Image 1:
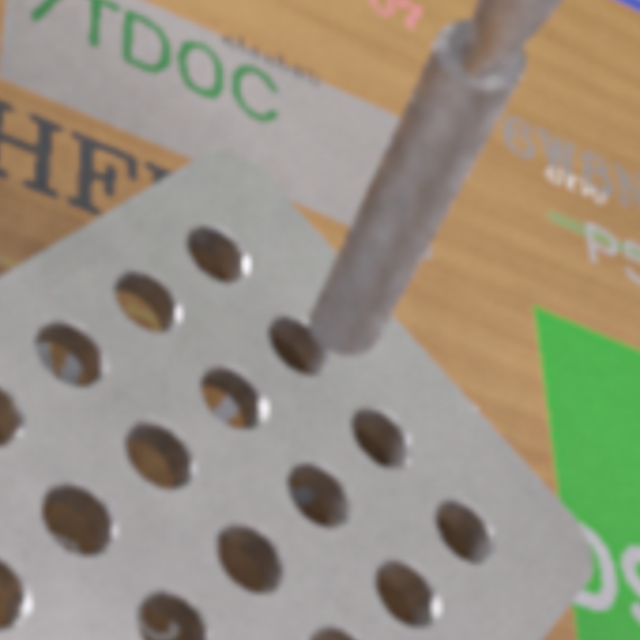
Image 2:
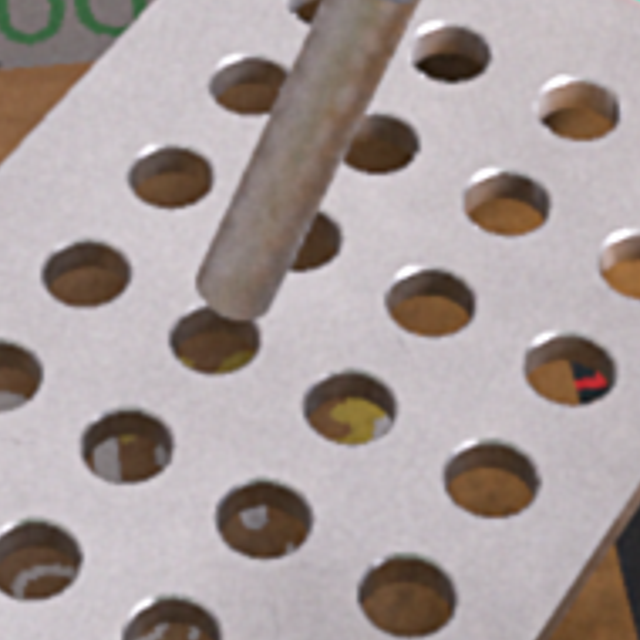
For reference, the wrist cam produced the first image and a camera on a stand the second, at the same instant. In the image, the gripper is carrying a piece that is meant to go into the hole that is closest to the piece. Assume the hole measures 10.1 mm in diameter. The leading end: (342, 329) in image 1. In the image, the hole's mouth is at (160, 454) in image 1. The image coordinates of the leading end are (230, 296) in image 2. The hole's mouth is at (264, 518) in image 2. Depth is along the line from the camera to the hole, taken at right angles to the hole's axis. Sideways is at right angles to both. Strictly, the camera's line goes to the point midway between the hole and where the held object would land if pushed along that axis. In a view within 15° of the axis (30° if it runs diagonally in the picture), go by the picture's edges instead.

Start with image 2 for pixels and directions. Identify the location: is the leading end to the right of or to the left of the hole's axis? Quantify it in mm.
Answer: 3.4 mm left

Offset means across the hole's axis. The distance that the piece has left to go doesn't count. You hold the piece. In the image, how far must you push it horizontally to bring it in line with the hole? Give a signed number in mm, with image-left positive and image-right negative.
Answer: -3.4 mm

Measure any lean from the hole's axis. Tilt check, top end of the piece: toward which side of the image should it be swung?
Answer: Left

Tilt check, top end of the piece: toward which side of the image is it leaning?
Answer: Right

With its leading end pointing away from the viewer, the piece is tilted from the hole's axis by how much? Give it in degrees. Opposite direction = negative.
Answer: -8

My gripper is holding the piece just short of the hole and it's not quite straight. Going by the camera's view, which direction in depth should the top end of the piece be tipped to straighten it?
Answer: Toward the camera

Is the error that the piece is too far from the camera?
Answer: Yes

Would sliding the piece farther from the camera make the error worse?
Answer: Yes
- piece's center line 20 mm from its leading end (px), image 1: (399, 216)
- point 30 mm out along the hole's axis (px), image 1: (294, 324)
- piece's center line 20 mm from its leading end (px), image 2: (299, 151)
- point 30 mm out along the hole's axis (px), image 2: (264, 344)
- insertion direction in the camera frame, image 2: [0.04, 0.69, 0.72]
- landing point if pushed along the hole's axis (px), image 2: (232, 499)
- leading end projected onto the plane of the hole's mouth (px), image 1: (180, 479)
